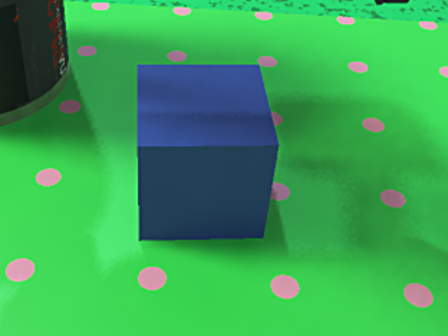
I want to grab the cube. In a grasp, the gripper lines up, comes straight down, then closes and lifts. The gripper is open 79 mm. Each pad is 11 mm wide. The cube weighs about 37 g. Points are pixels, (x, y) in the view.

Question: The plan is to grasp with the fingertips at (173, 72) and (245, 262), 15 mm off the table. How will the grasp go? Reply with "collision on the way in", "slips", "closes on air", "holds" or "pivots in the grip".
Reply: holds
